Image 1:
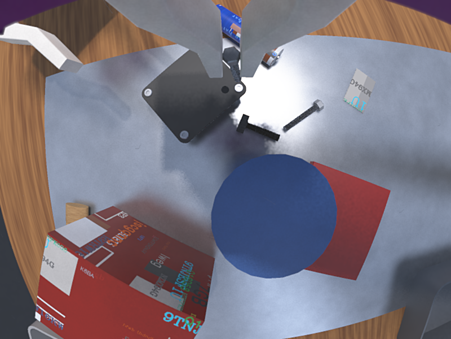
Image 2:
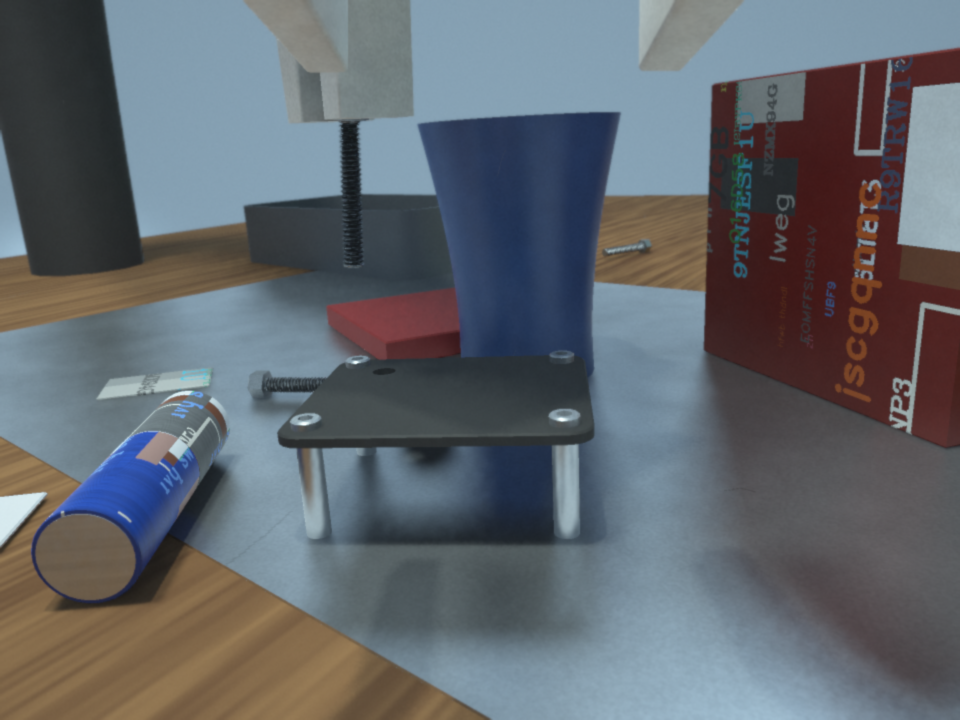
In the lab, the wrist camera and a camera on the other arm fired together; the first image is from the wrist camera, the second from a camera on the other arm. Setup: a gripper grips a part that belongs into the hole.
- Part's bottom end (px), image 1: (237, 78)
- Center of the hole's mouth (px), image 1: (225, 89)
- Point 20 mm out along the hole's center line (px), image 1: (224, 81)
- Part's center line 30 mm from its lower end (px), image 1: (232, 60)
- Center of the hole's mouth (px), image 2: (384, 371)
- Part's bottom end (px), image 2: (353, 265)
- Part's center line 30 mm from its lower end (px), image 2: (349, 132)
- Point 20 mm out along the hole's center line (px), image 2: (376, 288)
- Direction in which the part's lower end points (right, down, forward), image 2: [-0.02, 0.93, 0.35]
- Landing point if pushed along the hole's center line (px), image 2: (363, 365)
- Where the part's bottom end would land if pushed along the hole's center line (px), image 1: (237, 89)
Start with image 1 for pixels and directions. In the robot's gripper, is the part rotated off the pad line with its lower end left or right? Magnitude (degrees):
Right, 6 degrees
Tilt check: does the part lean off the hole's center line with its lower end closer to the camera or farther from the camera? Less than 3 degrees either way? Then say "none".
none
